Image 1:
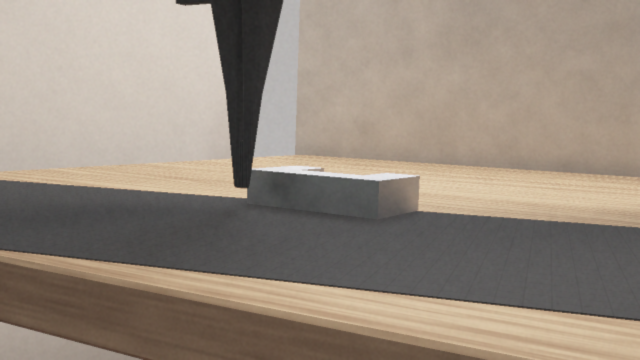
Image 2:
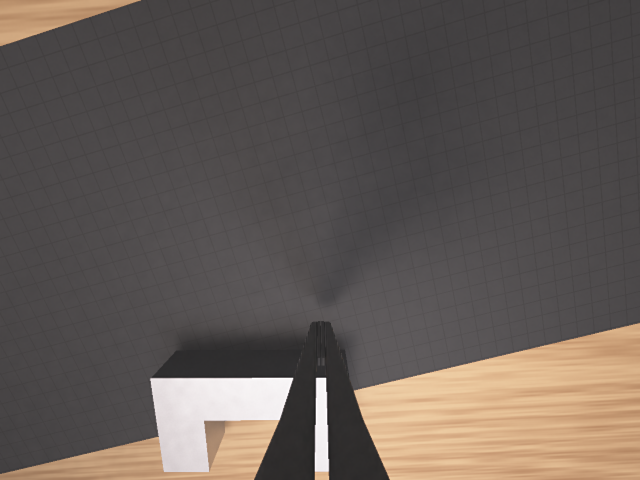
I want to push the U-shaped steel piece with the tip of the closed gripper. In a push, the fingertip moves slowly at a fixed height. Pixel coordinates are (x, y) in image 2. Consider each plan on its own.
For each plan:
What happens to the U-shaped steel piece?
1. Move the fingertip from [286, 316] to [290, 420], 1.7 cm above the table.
It slides, and turns clockwise by about 25° (seen from above).
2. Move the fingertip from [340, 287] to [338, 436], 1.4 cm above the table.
It slides, and turns clockwise by about 35° (seen from above).
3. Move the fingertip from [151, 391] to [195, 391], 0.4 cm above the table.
It slides along with almost no turn.
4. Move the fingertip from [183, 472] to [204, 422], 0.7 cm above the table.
It slides, and turns clockwise by about 10° (seen from above).
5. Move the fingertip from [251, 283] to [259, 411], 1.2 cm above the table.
It slides along with almost no turn.
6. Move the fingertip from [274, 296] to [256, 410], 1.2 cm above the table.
It slides along with almost no turn.
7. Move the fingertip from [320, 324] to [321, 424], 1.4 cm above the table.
It slides, and turns clockwise by about 30° (seen from above).
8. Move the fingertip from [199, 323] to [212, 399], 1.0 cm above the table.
It slides, and turns counterclockwise by about 20° (seen from above).
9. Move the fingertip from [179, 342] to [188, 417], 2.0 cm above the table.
It slides, and turns counterclockwise by about 20° (seen from above).
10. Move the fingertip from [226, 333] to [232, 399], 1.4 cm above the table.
It slides, and turns counterclockwise by about 15° (seen from above).
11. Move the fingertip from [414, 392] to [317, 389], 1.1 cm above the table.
It slides along with almost no turn.
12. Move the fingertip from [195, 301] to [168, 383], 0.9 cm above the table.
It slides, and turns counterclockwise by about 15° (seen from above).
